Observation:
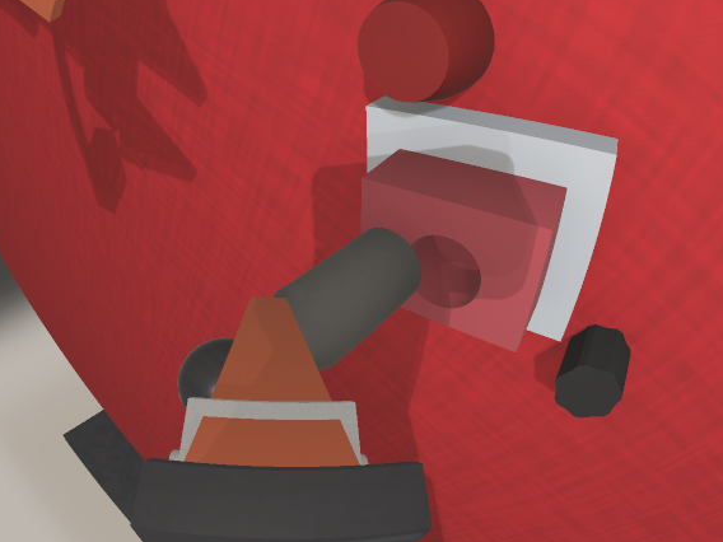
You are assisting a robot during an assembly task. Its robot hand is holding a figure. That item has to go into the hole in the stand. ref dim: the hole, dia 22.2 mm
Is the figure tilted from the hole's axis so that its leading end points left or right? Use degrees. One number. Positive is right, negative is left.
5
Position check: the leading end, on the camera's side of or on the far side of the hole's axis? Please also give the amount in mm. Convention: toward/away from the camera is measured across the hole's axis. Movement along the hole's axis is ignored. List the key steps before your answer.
Leading end at x=388, y=263, hole at x=441, y=273
Gap along the axis ≈ 1.1 mm
Pushed straight in, it lands at x=390, y=261
Its miss has a component of 24.7 px away from the camera
Scale that way ≈ 2.81 px/mm
Offset = 24.7 / 2.81 = 8.8 mm
Final answer: 8.8 mm to the far side
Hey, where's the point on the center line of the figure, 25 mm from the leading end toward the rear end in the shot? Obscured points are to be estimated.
x=328, y=311
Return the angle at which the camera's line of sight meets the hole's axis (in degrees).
41
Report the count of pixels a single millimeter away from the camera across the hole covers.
3.0
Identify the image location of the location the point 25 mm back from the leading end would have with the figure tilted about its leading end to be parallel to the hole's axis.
x=335, y=316
